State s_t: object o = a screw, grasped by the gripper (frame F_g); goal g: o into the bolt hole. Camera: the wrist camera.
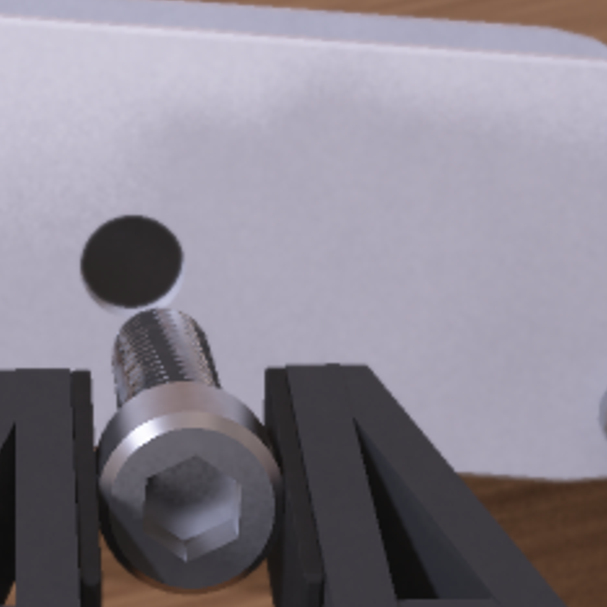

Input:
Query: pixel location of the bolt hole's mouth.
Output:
(132, 266)

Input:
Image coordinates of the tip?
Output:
(160, 353)

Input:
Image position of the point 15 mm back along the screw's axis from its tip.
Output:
(178, 444)

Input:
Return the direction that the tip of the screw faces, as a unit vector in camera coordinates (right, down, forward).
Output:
[-0.01, -0.08, 1.00]

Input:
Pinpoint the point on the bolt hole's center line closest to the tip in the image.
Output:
(149, 352)

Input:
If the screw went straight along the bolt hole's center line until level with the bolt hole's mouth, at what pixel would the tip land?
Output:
(142, 266)

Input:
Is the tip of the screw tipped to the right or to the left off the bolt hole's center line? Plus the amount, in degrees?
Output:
0 degrees
